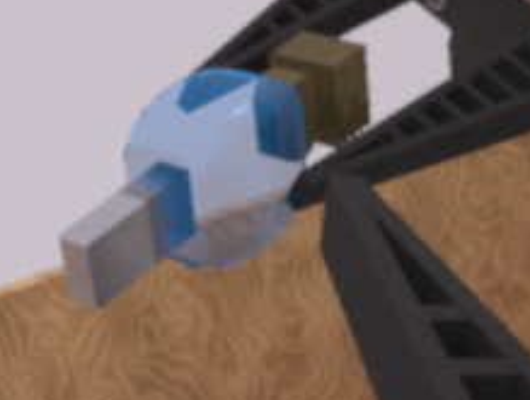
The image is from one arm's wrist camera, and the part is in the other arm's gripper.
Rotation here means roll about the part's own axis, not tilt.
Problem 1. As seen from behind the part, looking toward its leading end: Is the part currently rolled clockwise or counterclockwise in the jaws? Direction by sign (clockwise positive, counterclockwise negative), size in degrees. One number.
29
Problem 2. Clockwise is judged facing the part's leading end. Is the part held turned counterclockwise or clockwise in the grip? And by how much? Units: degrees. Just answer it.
29° counterclockwise
